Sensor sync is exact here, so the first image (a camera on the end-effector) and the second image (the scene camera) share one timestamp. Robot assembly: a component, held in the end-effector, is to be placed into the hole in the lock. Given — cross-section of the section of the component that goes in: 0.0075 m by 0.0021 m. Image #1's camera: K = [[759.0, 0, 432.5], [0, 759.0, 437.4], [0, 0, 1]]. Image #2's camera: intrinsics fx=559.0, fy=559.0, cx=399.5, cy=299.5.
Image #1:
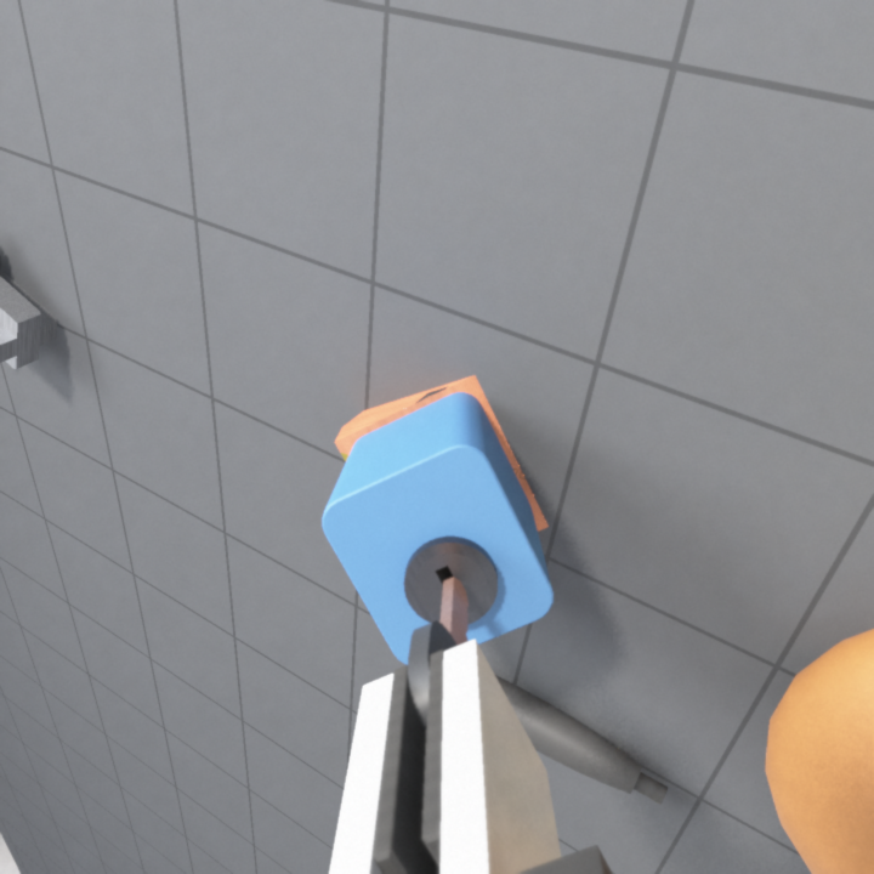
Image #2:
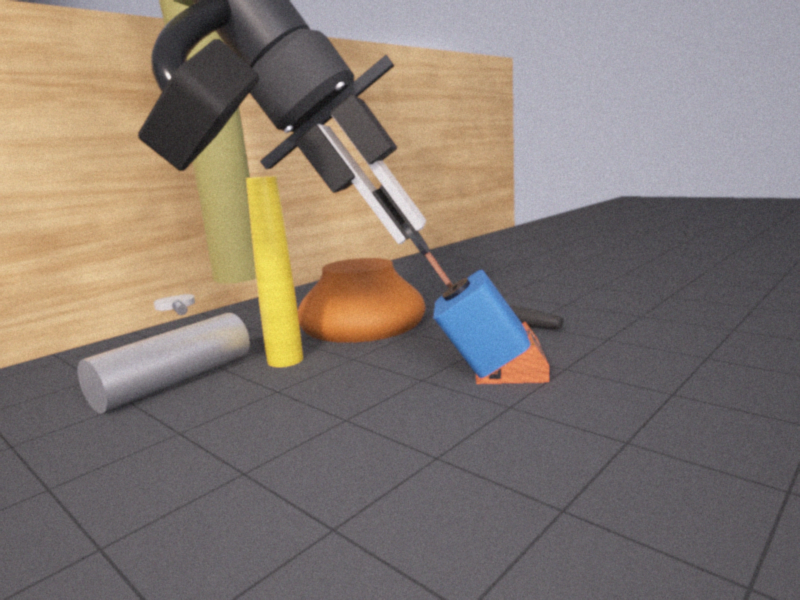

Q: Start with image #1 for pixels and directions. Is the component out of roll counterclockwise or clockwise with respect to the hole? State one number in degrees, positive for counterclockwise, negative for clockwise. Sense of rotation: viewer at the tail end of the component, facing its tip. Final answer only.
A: 0
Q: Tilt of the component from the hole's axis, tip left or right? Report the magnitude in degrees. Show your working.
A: Tip at [458, 588]
10 mm back along its center line: [456, 616]
If it were straight, that would be at [458, 615]
The difference has a component of 1.3 px left
At about 5.8 px/mm, that's 1.3 / 5.8 = 0.2 mm
Its tail end leans asin(0.2 / 10) = 1° that way, so its tip points right
Answer: 1° right
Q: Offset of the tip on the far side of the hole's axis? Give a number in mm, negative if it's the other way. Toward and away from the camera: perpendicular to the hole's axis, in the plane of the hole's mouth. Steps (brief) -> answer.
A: Image #1: tip at [458, 588], hole at [450, 585]
Image #2: tip at [450, 286], hole at [454, 287]
Let g be the gap along the axis, d the offset away from image #1's camera, and s the offset to the right in image #1
s ≈ 1.4 mm
In image #1 it looks 0.4 mm out along the axis: 0.46 g + 0.89 d - 0.01 s = 0.4
In image #2 it looks 2.0 mm out along the axis: 0.98 g + 0.17 d + 0.12 s = 2.0
Solving: g = 2.0 mm, d = -0.6 mm
Answer: -0.6
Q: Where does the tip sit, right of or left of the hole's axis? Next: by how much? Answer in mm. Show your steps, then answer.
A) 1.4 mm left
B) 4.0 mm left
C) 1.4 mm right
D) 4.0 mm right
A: Tip at [458, 588], hole at [450, 585]
Gap along the axis ≈ 2.0 mm
Pushed straight in, it lands at [458, 583]
Its miss has a component of 7.2 px right
Scale that way ≈ 5.33 px/mm
Offset = 7.2 / 5.33 = 1.4 mm
Answer: C
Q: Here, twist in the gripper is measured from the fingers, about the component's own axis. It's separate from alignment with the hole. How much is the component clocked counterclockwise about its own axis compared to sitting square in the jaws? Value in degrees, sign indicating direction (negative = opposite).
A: 0
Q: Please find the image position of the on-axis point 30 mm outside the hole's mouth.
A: [449, 680]
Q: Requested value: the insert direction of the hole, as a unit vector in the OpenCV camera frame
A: [0.03, -0.28, 0.96]
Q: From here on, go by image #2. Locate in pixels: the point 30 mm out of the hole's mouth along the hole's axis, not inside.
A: [423, 245]
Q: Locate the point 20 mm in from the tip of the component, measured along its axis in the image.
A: [430, 257]
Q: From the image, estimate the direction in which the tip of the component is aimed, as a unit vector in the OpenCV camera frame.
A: [0.58, 0.79, 0.17]
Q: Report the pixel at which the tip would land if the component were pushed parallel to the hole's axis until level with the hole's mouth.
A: [452, 288]
